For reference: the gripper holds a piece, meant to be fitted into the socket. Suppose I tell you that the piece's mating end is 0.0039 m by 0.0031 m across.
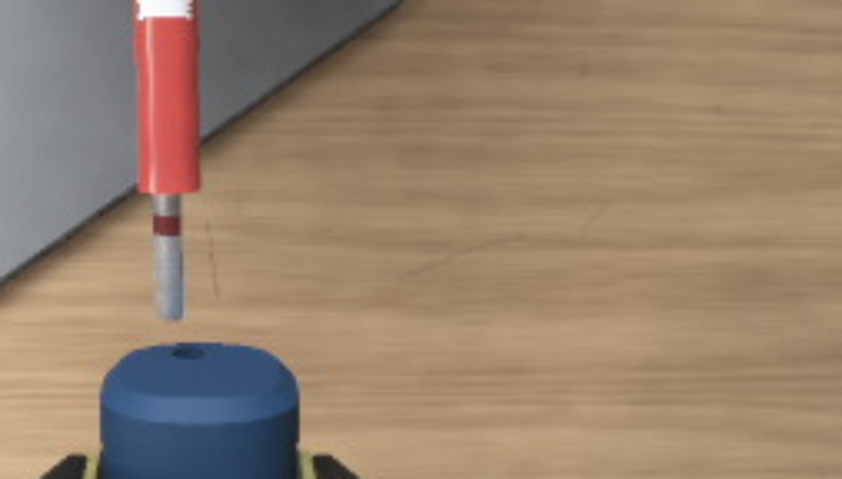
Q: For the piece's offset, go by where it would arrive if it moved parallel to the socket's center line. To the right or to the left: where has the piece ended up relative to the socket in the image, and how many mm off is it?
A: To the left, 2.0 mm
